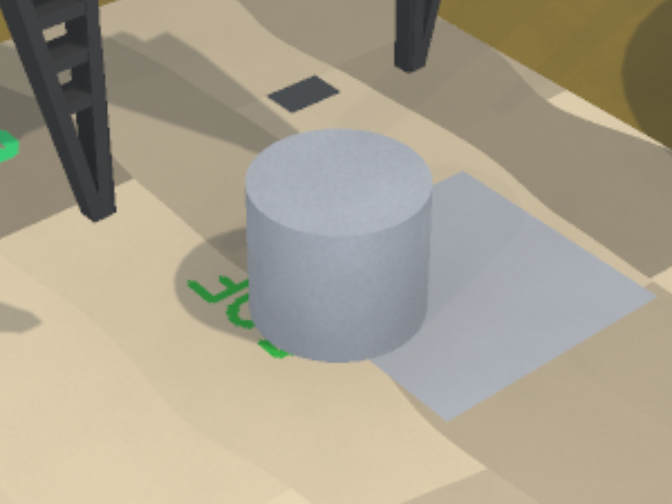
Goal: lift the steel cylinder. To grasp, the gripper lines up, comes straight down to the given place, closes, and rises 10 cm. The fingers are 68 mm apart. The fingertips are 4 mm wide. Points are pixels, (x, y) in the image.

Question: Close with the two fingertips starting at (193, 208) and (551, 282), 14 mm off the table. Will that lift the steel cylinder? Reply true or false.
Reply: true
